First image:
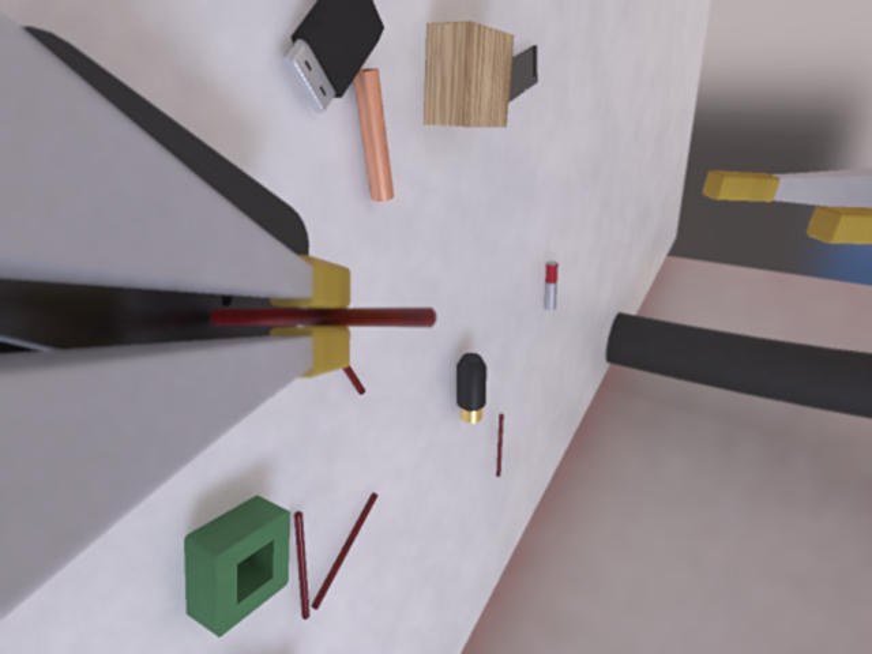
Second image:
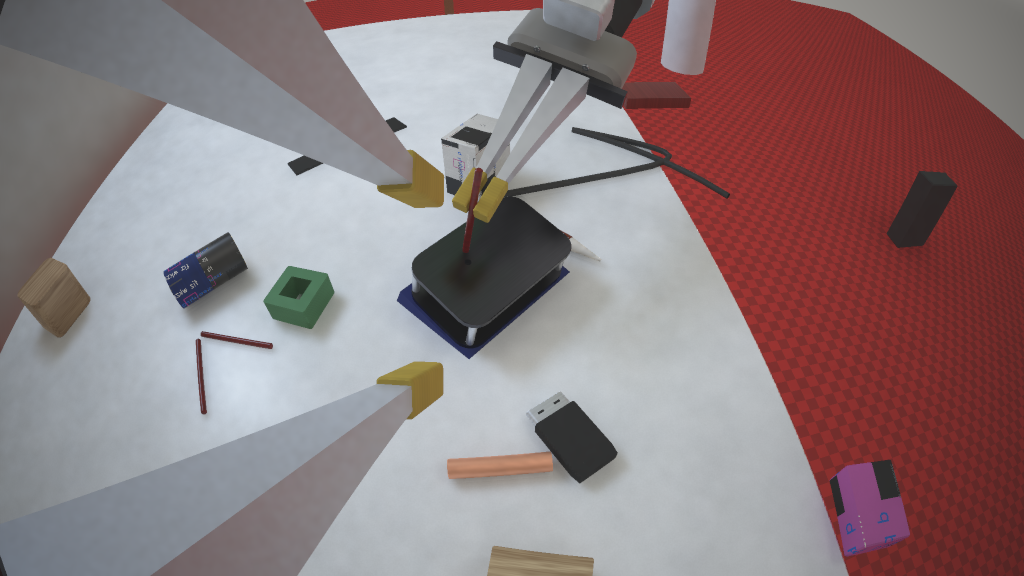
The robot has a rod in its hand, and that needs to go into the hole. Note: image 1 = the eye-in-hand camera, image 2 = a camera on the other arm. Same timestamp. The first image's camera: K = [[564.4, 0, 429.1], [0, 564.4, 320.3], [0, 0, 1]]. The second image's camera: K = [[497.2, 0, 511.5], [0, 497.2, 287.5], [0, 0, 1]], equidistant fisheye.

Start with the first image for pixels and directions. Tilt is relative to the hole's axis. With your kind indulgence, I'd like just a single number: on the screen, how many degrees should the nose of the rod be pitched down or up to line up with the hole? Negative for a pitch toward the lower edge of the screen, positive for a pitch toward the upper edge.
-2°
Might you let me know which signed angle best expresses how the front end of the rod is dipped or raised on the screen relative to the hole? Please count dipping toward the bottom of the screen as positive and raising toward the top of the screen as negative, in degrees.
-2°
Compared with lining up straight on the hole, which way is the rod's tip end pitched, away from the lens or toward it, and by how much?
Away from the lens, 5°
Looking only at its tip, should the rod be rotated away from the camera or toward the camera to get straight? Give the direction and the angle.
Toward the camera, 5°
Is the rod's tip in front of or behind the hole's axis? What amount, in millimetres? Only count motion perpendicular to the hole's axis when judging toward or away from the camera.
6 mm in front
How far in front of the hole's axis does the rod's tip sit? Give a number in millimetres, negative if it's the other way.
6
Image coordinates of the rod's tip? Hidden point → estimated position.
[214, 316]
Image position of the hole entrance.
[226, 298]
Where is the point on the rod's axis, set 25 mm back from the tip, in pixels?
[287, 316]
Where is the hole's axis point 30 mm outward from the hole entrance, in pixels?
[319, 293]
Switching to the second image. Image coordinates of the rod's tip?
[465, 251]
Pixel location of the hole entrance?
[467, 262]
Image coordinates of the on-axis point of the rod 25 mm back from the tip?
[470, 222]
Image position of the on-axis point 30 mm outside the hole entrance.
[473, 230]
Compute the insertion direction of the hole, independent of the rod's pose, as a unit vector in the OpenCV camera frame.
[-0.17, 0.53, 0.83]
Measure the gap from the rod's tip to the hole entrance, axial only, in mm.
2
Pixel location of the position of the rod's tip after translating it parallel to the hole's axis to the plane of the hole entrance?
[465, 252]
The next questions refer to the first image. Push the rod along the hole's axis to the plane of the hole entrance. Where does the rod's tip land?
[210, 316]
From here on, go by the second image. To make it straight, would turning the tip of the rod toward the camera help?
No
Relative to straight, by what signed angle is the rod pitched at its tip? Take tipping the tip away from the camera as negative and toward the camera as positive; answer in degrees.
+5°
